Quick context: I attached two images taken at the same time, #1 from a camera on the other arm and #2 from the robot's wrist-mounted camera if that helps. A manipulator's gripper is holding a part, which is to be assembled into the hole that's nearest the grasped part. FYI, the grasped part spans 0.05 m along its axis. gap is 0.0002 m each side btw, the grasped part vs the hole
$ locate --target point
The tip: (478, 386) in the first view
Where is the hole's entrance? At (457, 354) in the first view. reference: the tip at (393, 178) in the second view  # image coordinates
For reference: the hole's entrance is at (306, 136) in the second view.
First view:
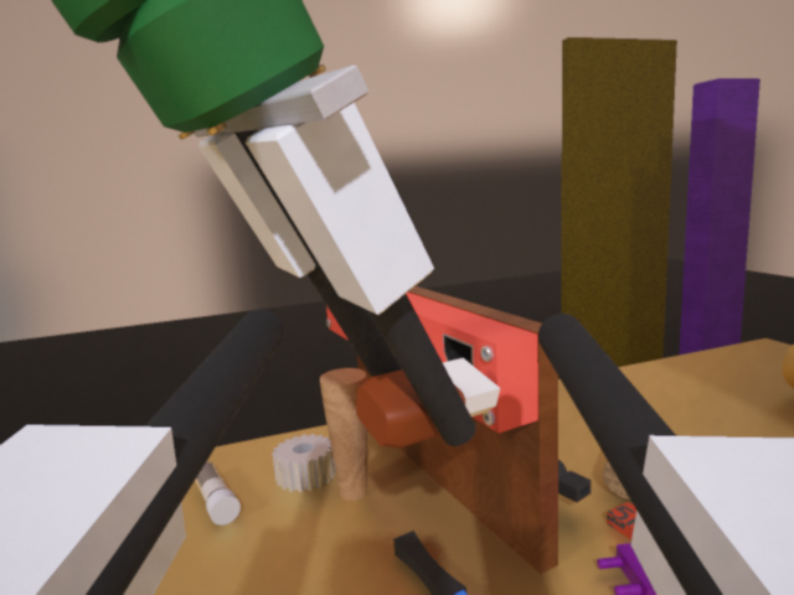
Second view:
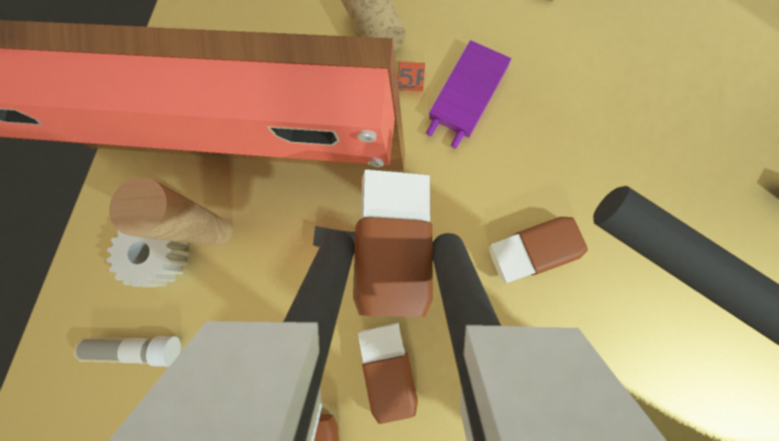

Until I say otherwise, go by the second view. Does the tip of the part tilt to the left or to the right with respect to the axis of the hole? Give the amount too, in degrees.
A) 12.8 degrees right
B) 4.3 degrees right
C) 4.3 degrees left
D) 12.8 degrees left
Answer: C

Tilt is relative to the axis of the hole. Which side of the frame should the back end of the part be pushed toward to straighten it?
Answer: Left

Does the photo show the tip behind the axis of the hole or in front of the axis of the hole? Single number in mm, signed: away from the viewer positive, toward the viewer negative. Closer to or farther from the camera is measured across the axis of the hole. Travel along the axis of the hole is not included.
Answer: -6.0

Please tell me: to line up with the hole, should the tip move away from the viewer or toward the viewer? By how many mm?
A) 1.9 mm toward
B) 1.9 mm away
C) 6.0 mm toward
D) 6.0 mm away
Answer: D

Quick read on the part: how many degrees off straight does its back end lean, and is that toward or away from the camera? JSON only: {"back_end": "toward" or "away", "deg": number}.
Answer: {"back_end": "toward", "deg": 4.0}

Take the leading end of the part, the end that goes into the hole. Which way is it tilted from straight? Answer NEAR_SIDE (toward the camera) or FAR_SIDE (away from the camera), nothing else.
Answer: FAR_SIDE

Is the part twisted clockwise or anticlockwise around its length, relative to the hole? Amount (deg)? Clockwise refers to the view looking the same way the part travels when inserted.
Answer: 15.6 degrees clockwise

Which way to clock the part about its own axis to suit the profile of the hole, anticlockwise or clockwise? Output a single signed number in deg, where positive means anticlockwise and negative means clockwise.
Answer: 15.6
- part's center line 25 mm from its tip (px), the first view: (428, 400)
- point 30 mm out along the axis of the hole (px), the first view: (402, 368)
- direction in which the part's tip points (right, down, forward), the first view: [0.84, -0.11, 0.53]
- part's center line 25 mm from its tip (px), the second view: (392, 244)
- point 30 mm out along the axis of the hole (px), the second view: (295, 212)
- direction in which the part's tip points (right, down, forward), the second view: [0.02, -0.97, 0.23]
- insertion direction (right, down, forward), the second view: [0.10, -0.98, 0.17]
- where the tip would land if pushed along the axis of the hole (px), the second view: (397, 144)
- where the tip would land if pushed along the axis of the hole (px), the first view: (504, 379)

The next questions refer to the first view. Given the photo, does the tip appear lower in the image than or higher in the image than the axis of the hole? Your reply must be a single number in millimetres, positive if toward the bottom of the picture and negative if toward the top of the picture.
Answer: 15.6
